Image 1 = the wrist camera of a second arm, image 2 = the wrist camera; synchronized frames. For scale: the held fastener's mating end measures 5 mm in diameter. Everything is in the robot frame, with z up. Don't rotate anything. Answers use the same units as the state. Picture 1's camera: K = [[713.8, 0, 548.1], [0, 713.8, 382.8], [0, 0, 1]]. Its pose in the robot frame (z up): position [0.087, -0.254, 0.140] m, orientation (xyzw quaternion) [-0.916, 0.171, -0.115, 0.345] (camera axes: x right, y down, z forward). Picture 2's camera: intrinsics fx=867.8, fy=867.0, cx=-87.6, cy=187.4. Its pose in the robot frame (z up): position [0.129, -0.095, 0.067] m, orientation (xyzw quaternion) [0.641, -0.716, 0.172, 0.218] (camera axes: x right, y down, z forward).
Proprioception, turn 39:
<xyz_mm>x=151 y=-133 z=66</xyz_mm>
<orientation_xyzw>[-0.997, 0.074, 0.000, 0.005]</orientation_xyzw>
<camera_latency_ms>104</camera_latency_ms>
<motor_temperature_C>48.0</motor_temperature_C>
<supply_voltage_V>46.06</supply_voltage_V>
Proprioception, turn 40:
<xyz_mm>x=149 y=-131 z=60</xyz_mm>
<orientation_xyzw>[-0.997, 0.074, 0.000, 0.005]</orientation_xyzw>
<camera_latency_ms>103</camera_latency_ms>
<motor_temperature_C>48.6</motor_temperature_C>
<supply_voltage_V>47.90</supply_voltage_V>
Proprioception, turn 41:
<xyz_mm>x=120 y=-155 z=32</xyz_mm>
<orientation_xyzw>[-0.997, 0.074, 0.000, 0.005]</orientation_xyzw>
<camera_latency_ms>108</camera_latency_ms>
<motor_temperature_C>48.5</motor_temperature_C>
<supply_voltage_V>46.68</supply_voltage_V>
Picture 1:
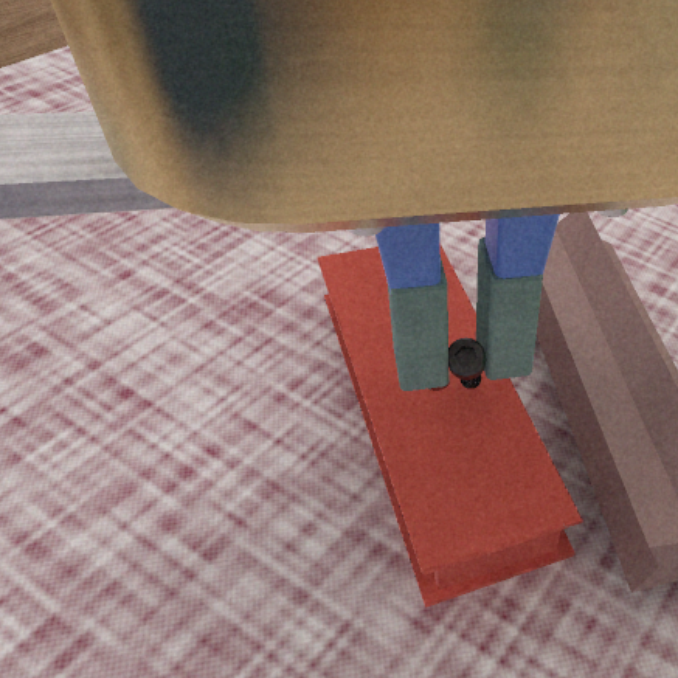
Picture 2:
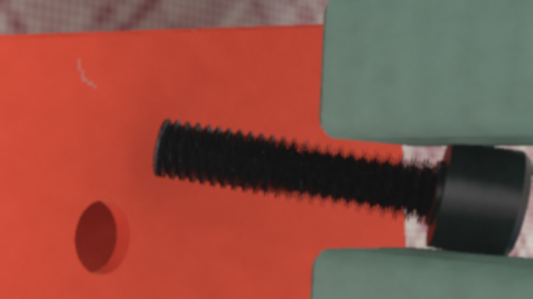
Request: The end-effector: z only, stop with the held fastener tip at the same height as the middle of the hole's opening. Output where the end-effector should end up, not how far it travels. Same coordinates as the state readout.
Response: x=120 y=-155 z=29

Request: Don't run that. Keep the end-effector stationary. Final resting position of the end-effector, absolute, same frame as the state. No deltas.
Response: x=120 y=-155 z=32
